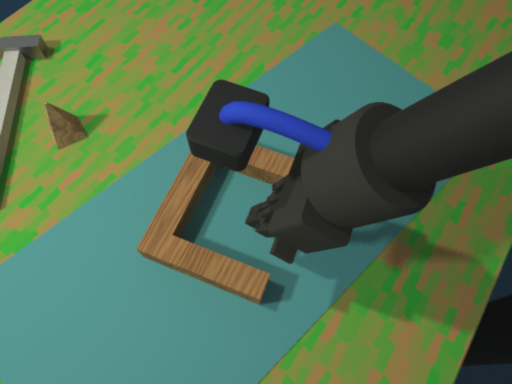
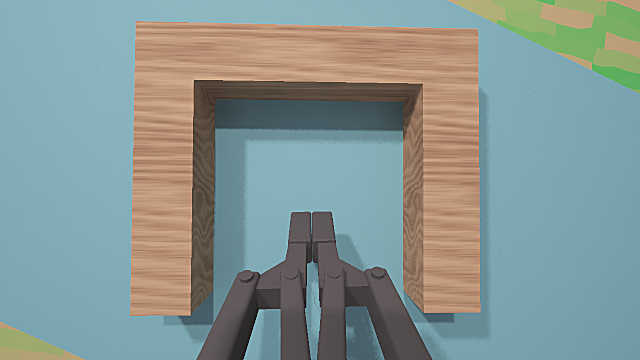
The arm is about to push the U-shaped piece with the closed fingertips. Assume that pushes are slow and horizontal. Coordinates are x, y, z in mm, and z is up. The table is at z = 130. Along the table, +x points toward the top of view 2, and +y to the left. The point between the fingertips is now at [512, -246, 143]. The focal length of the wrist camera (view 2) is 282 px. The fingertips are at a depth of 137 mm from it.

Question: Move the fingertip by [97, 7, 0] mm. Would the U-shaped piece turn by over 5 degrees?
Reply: No
